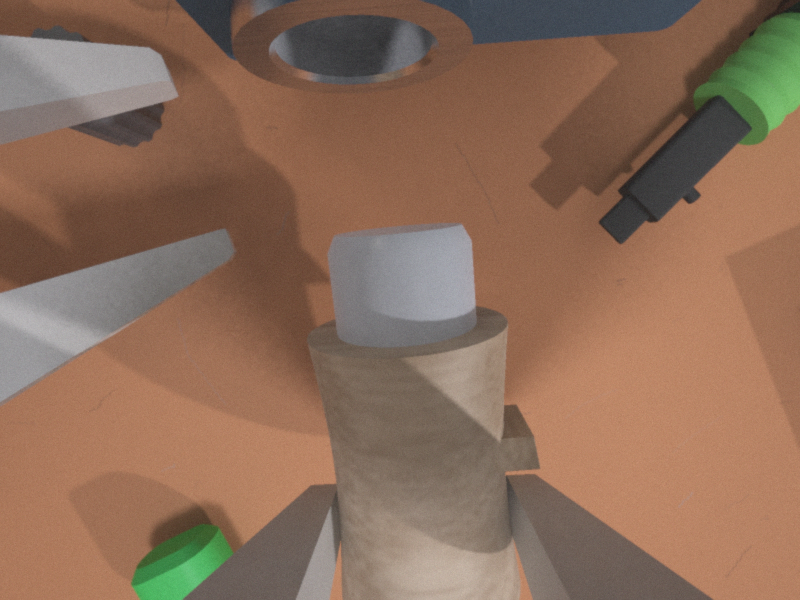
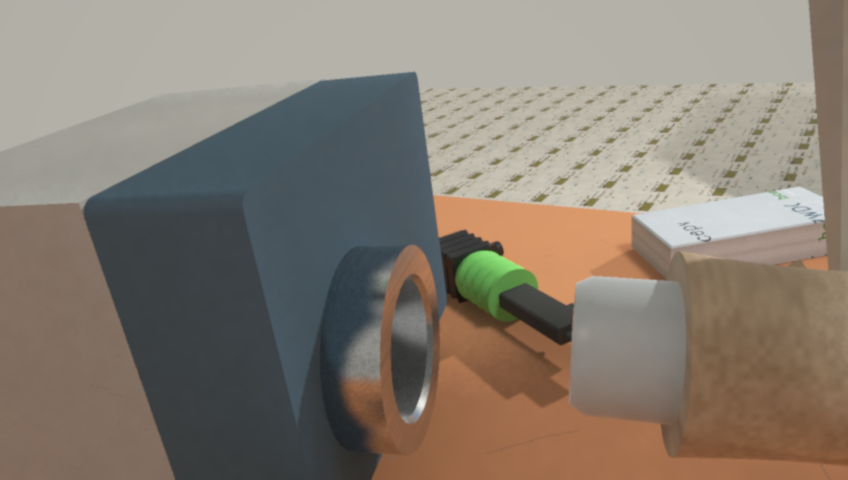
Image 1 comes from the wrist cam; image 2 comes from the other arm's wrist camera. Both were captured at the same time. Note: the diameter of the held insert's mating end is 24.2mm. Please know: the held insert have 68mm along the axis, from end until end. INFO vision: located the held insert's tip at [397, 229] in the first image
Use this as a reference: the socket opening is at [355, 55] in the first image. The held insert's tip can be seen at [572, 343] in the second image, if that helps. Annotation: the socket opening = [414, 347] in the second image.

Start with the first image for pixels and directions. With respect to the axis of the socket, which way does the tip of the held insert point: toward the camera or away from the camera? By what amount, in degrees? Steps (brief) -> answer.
If it were straight, the held insert would be seen about 88° from end-on
It's seen about 93° from end-on
Its rear end leans 93 - 88 = 5° away from the camera, so its tip points toward the camera
=> Toward, 5°
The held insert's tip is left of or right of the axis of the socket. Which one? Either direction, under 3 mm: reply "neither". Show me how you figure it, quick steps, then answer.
Tip at [397, 229], socket at [355, 55]
Gap along the axis ≈ 27.5 mm
Pushed straight in, it lands at [387, 57]
Its miss has a component of 31.8 px right
Scale that way ≈ 6.27 px/mm
Offset = 31.8 / 6.27 = 5.1 mm
=> Right
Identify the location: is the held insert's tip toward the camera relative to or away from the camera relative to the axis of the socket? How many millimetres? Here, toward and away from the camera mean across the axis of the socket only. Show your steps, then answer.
The first image: tip at [397, 229], socket at [355, 55]
The second image: tip at [572, 343], socket at [414, 347]
Let g be the gap along the axis, d the offset away from the first image's camera, and s the offset to the right in the first image
s ≈ 5.1 mm
In the first image it looks 26.1 mm out along the axis: 0.93 g + 0.36 d - 0.01 s = 26.1
In the second image it looks -1.3 mm across the axis (down is positive): 0.87 d - 0.5 s = -1.3
Solving: g = 27.6 mm, d = 1.4 mm
=> Away, 1.4 mm
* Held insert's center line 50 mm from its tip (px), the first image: [422, 496]
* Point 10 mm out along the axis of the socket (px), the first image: [359, 120]
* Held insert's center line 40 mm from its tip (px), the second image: [823, 364]
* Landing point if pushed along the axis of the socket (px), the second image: [422, 341]
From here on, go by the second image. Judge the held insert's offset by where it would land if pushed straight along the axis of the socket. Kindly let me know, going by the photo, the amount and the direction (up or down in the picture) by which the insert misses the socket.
Up, 1.2 mm
